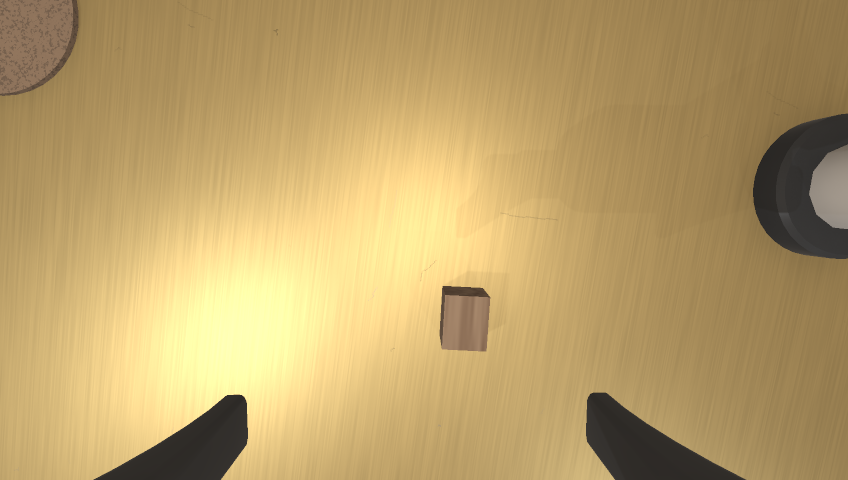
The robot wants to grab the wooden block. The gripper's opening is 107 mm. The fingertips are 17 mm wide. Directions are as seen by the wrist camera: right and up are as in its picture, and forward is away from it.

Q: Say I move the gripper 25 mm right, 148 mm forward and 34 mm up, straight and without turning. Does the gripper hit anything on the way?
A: Yes

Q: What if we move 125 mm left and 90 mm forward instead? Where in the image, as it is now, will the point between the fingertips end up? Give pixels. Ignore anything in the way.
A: [187, 344]

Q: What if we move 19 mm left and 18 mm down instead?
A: [358, 475]

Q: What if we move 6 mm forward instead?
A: [418, 410]

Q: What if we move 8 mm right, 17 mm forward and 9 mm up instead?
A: [440, 373]

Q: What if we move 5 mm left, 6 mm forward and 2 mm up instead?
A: [401, 403]

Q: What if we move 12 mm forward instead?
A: [418, 402]

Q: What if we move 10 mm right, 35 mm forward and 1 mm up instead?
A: [443, 378]

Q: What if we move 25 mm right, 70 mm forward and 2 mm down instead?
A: [470, 359]
